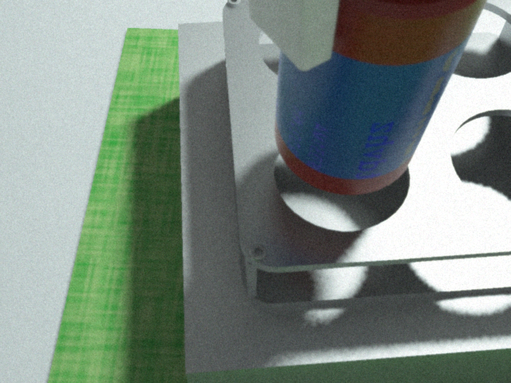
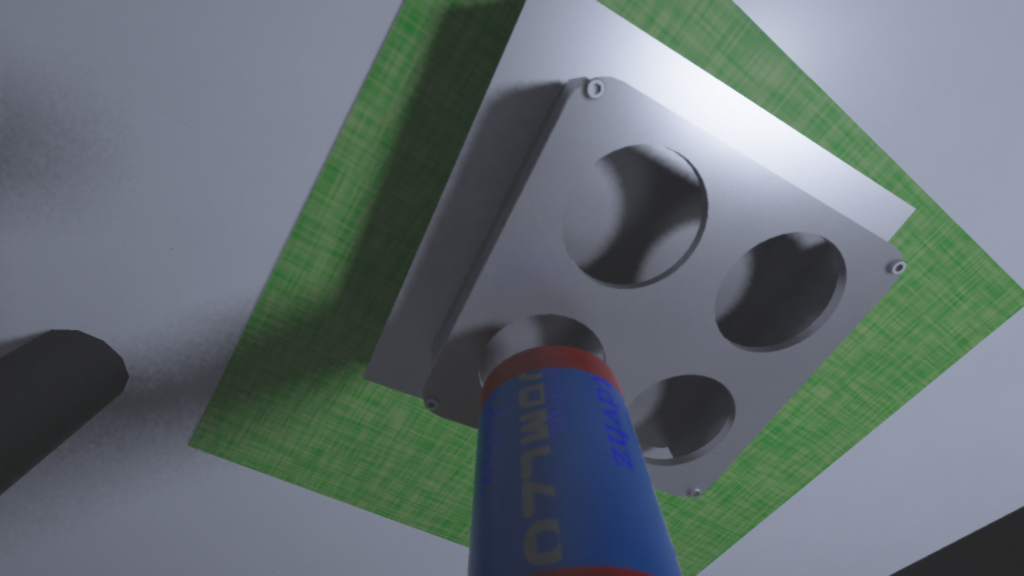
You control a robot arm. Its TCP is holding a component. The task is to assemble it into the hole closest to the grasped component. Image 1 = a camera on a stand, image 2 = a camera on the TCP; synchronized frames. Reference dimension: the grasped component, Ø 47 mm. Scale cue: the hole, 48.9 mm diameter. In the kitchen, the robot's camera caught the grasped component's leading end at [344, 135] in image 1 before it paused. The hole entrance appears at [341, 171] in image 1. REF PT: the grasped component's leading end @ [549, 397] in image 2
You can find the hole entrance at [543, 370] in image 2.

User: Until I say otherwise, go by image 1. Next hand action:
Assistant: Tilt the component's tail end 5.8° away from the camera, pivoting on its leading end. Shift the component 1.8 mm right and 1.5 mm toward the camera. Then slide it straight in.
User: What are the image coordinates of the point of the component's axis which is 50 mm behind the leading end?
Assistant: [370, 33]
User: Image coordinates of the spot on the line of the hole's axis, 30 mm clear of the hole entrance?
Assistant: [353, 117]
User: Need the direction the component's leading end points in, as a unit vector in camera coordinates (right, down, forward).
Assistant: [-0.01, 0.46, 0.89]
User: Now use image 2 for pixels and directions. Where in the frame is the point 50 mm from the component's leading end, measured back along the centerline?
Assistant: [568, 547]
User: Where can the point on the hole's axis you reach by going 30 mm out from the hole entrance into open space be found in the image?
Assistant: [555, 426]
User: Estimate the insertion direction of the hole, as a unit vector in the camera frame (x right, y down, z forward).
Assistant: [-0.07, -0.41, 0.91]
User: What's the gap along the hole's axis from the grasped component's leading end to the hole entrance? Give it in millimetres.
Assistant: 18.6 mm
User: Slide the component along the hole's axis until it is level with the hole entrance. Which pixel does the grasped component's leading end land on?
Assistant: [542, 365]
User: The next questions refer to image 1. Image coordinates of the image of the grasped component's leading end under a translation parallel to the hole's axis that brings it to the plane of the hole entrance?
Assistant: [337, 167]
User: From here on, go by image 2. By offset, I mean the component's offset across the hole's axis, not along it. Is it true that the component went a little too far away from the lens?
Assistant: No
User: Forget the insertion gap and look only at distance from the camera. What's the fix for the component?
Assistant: Move it away from the camera.
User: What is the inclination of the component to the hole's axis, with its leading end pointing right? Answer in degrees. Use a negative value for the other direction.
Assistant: 4.0
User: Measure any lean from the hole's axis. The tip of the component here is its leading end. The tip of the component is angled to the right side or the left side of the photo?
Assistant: It is angled to the right side.
